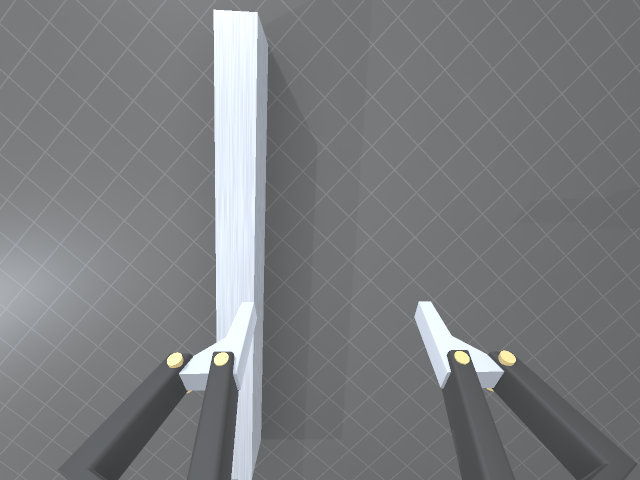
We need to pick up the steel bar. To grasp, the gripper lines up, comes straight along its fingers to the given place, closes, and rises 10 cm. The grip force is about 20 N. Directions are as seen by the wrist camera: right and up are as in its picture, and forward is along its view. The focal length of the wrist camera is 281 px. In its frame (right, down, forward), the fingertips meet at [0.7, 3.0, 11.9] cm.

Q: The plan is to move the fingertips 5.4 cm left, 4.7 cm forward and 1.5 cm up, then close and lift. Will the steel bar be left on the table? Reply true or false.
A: false
